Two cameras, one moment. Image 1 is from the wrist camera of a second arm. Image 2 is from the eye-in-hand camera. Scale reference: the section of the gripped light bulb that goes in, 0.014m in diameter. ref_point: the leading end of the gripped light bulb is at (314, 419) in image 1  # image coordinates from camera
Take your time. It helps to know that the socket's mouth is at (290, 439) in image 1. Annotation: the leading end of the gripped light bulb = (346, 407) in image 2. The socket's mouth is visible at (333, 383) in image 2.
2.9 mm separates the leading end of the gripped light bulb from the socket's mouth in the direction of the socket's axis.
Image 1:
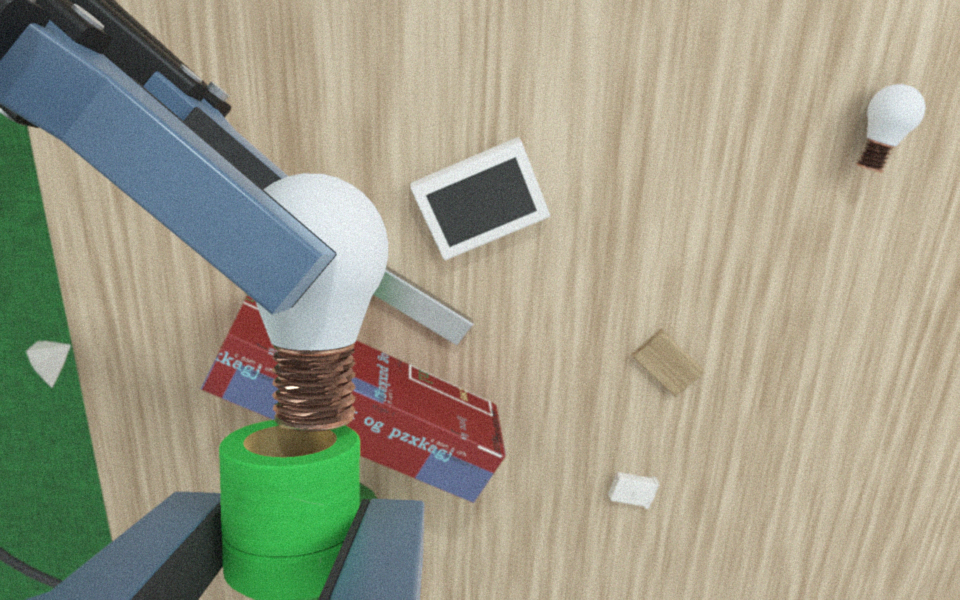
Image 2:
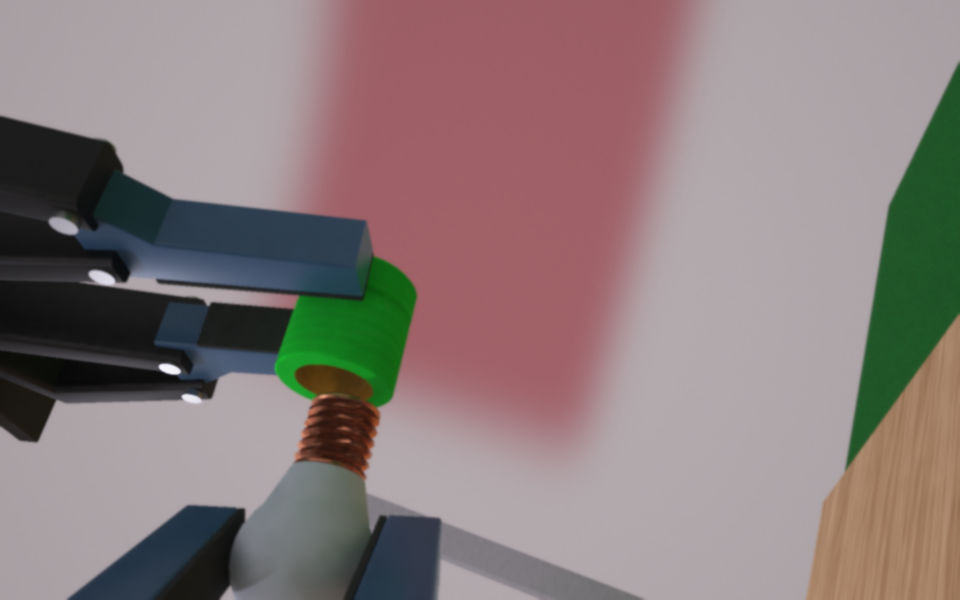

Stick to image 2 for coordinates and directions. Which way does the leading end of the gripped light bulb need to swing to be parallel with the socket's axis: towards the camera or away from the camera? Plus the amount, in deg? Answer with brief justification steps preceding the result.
Leading end at (346, 407)
30 mm back along its center line: (303, 565)
If it were straight, that would be at (303, 565)
The difference has a component of 0.0 px away from the camera
At about 1.23 px/mm, that's 0.0 / 1.23 = 0.0 mm
Its tail end leans asin(0.0 / 30) = 0° that way
=> 0°
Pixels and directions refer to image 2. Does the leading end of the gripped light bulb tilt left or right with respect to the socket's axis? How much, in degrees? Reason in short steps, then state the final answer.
Leading end at (346, 407)
30 mm back along its center line: (303, 565)
If it were straight, that would be at (303, 565)
The difference has a component of 0.0 px left
At about 5.88 px/mm, that's 0.0 / 5.88 = 0.0 mm
Its tail end leans asin(0.0 / 30) = 0° that way
=> 0°
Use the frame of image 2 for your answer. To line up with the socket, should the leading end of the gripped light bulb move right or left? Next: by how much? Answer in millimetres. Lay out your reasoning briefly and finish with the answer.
Leading end at (346, 407), socket at (333, 383)
Gap along the axis ≈ 2.9 mm
Pushed straight in, it lands at (350, 393)
Its miss has a component of 18.9 px right
Scale that way ≈ 5.24 px/mm
Offset = 18.9 / 5.24 = 3.6 mm
=> left, 3.6 mm
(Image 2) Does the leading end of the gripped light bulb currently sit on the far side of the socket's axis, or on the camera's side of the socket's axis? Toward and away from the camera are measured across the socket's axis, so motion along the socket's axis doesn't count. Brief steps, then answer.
Image 2: leading end at (346, 407), socket at (333, 383)
Image 1: leading end at (314, 419), socket at (290, 439)
Let g be the gap along the axis, d the offset away from image 2's camera, and s the offset to the right in image 2
s ≈ 3.6 mm
In image 2 it looks 3.6 mm out along the axis: 0.91 g + 0.4 d - 0.01 s = 3.6
In image 1 it looks 4.0 mm across the axis (right is positive): 0.86 d + 0.51 s = 4.0
Solving: g = 2.9 mm, d = 2.5 mm
=> far side
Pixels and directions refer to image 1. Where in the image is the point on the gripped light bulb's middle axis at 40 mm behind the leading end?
(312, 184)
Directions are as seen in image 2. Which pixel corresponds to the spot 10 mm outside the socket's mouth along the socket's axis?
(319, 432)
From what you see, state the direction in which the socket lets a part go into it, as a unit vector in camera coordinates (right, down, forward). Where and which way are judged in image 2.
[0.16, -0.83, 0.53]
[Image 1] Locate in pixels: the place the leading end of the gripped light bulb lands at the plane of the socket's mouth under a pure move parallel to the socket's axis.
(314, 434)
